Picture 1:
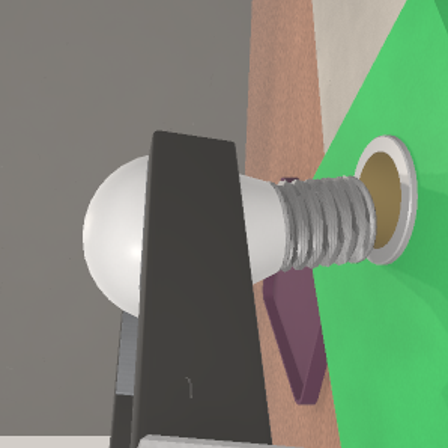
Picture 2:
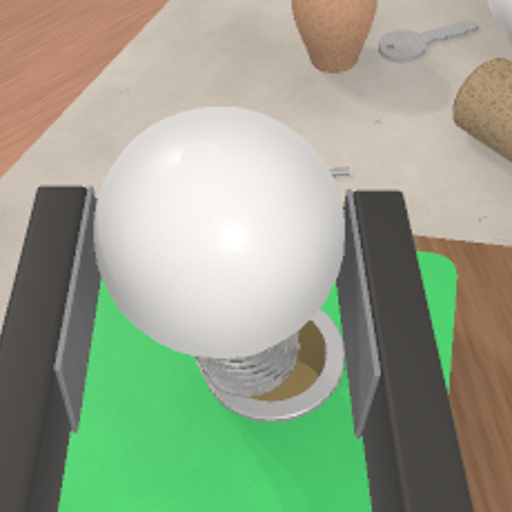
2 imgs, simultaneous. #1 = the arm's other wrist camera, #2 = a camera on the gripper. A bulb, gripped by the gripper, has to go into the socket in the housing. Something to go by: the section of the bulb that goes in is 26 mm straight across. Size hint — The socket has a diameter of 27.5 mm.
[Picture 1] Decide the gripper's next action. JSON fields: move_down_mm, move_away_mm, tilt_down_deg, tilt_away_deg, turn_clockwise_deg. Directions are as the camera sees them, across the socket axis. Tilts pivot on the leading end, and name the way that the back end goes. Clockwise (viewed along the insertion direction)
{"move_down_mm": -5.4, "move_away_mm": -2.6, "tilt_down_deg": -6, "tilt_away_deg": 5, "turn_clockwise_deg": 0}
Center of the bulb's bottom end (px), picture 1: [354, 219]
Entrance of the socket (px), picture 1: [376, 200]
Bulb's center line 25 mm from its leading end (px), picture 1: [271, 227]
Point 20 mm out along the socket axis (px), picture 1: [307, 199]
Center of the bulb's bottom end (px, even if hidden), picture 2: [247, 349]
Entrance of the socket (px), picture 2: [271, 351]
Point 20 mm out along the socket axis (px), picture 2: [265, 307]
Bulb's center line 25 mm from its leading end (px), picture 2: [236, 303]
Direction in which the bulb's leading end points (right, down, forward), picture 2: [0.14, 0.54, 0.83]
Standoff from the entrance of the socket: 5.1 mm
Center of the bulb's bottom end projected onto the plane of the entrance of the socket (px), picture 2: [249, 359]
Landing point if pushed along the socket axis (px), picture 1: [371, 219]

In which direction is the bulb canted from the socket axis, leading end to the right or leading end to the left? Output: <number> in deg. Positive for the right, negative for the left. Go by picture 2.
1.2

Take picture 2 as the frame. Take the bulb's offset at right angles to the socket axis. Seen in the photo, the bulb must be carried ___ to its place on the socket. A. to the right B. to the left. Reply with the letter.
A

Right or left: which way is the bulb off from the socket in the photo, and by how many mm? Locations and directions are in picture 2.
Left, 5.9 mm
